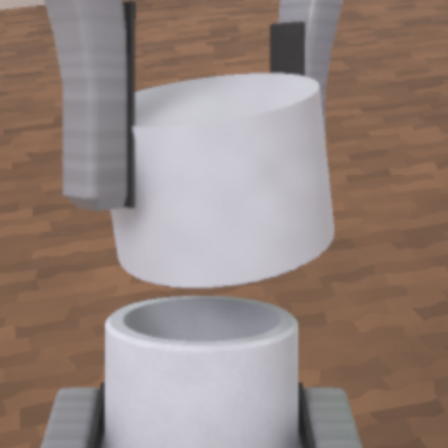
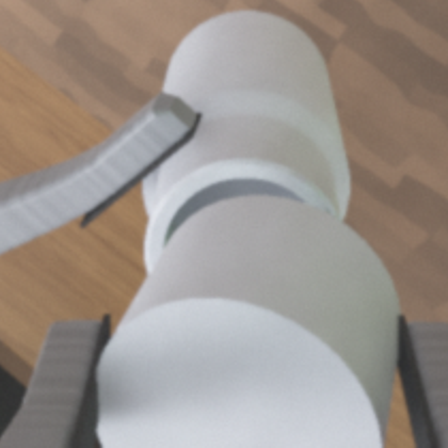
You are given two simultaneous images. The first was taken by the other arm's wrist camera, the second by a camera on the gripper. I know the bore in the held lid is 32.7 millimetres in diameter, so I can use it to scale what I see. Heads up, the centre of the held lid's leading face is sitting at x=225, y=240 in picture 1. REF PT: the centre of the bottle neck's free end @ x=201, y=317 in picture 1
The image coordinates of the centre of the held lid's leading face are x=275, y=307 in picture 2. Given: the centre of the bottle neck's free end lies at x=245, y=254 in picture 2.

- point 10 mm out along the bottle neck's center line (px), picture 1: x=201, y=257
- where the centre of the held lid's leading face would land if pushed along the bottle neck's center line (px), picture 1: x=225, y=314
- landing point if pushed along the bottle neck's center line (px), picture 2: x=273, y=262
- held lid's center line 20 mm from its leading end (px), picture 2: x=241, y=403
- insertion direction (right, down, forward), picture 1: [0.00, 1.00, 0.00]
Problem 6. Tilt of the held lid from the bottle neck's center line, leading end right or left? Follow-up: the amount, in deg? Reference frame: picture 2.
right, 14°
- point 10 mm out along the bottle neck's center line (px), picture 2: x=244, y=289
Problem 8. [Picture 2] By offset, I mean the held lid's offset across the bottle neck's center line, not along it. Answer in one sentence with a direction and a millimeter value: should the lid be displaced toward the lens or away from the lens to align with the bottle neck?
It should be displaced 1.4 mm toward the lens.
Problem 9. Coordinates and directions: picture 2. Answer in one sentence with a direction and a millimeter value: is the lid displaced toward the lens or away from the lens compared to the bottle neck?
It is displaced 1.4 mm away from the lens.
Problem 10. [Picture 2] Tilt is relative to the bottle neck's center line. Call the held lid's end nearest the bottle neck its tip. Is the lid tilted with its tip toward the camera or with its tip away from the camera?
It's tilted 3° with its tip toward the camera.
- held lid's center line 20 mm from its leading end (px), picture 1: x=210, y=125
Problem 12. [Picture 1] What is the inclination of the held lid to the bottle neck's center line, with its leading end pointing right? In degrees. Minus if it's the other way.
7
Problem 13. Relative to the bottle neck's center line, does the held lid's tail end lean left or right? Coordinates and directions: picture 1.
left
